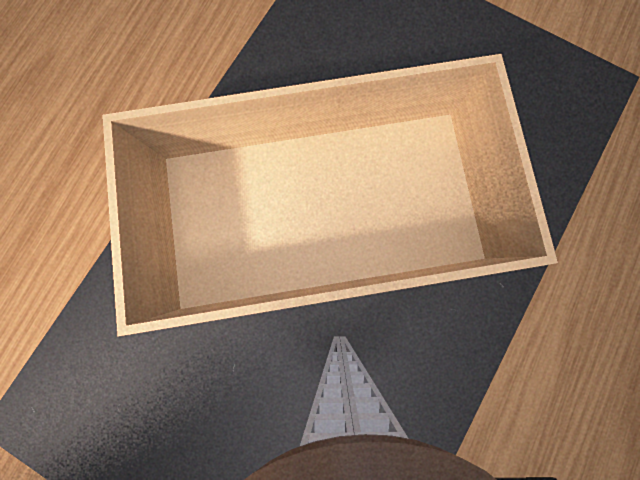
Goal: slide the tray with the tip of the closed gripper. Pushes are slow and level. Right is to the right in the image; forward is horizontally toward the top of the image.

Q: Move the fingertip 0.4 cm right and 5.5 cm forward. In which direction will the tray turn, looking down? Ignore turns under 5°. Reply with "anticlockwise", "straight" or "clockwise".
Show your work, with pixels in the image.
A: The push goes from (339, 345) to (344, 248).
In the image, it goes mostly up.
The center of mass is at (321, 202).
The push's line passes right of the center of mass.
Pushing up, right of the center of mass, turns it counterclockwise.
Answer: anticlockwise

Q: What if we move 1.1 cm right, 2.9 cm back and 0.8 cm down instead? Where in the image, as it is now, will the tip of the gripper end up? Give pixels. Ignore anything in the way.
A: (357, 392)

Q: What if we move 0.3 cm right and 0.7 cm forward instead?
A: (344, 332)
